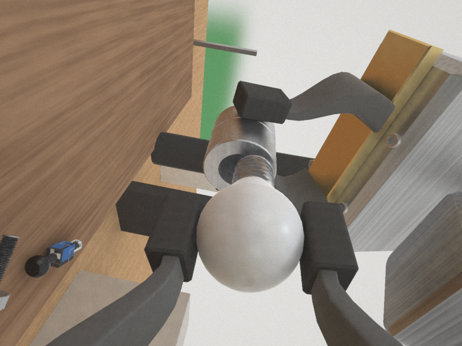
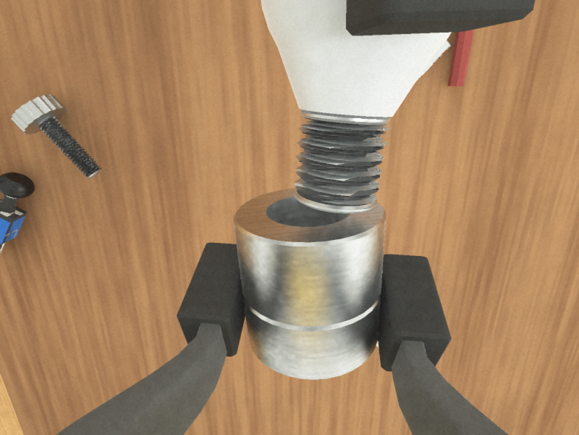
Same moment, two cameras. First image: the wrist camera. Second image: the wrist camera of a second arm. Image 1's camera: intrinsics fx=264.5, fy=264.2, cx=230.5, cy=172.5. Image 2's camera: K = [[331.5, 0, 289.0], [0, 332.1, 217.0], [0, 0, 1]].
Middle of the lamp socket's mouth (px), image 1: (239, 170)
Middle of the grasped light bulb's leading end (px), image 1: (253, 171)
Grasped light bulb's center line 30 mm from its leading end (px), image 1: (248, 248)
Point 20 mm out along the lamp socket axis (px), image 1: (233, 219)
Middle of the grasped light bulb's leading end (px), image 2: (334, 199)
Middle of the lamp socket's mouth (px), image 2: (308, 209)
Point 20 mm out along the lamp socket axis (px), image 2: (304, 70)
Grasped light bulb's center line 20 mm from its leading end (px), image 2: (353, 42)
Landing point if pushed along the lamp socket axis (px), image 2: (334, 218)
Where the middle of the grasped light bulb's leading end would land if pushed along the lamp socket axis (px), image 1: (254, 165)

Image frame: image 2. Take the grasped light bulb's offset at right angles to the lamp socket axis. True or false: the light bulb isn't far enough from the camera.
True

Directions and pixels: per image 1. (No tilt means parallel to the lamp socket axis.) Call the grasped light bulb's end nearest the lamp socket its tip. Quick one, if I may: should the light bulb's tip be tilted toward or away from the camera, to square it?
Toward

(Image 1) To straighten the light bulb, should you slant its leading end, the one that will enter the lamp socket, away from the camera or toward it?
toward
